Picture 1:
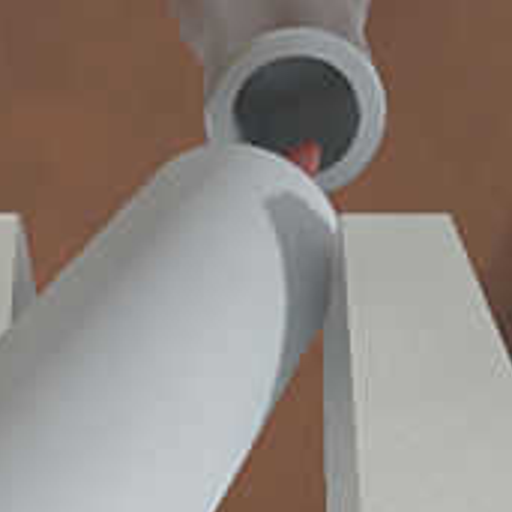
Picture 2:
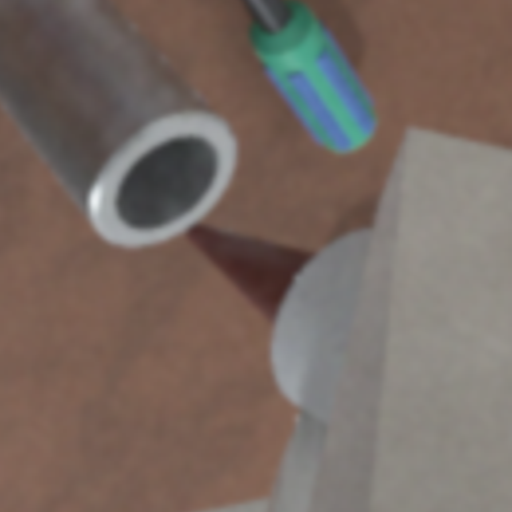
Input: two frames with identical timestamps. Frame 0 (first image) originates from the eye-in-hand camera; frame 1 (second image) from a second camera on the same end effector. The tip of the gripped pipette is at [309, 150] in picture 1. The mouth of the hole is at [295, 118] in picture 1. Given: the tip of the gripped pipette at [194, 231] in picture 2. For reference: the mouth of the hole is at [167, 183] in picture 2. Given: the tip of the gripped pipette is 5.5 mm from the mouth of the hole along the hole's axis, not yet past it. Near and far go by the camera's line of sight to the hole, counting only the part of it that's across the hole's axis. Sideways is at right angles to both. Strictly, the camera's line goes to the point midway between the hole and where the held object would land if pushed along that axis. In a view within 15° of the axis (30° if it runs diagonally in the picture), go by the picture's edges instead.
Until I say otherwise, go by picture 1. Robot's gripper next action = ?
Tilt the gripped pipette's tail end 18° right and 4° away from the camera, pivoting on its tip. Shift the gripped pipette 0.8 mm towards the camera. Then push it straight in.
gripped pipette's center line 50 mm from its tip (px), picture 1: [58, 489]
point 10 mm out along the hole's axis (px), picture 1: [304, 163]
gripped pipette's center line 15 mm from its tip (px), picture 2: [314, 300]
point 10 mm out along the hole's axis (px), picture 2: [234, 258]
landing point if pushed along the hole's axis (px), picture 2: [159, 191]
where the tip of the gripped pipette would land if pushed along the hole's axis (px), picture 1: [304, 126]

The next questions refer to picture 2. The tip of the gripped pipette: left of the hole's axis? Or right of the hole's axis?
left

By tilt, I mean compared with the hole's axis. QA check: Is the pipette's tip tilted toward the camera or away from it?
The tip is tilted 14° away from the camera.

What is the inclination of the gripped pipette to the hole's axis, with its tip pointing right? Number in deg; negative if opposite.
-12

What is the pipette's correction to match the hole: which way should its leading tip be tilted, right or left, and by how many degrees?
Right, 12 degrees
